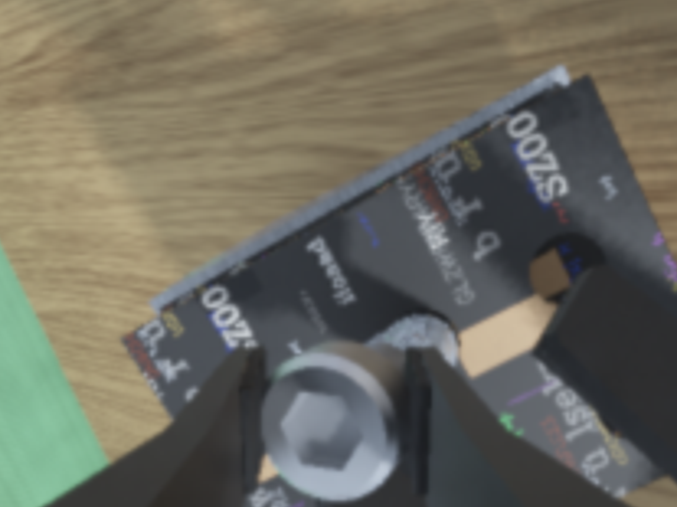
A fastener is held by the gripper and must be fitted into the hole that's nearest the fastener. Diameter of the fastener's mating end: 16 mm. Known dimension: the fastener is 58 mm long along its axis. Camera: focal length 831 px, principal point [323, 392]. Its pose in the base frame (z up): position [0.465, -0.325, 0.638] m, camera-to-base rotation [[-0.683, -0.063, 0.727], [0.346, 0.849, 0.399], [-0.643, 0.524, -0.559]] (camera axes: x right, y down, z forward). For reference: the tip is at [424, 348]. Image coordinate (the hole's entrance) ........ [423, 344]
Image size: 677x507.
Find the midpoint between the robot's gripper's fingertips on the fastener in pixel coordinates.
[335, 392]
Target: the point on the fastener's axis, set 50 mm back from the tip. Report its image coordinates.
[339, 416]
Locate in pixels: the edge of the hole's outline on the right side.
[460, 345]
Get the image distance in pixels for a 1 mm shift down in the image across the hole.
4.3
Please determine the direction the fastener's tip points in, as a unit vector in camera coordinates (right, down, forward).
[0.39, -0.28, 0.88]
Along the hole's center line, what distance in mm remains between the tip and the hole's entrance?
Hard to tell when looking along the axis: roughly 0 to 13 mm. A side view would settle it.
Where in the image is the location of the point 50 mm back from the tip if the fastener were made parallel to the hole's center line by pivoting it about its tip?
[432, 426]
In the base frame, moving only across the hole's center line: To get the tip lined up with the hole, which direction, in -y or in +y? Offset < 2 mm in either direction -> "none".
none
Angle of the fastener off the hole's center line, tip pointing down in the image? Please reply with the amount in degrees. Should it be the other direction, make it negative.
0
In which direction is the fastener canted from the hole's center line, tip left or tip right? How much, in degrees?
right, 18 degrees
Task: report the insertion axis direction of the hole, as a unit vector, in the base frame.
[0.65, 0.15, -0.75]
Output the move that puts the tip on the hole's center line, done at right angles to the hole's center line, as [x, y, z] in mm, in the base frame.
[0.0, 0.0, 0.0]
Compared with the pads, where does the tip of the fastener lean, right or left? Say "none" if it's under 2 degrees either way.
right
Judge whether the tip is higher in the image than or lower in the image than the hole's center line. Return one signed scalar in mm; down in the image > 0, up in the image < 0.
0.0
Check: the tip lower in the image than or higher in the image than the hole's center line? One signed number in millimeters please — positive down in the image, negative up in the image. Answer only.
0.0
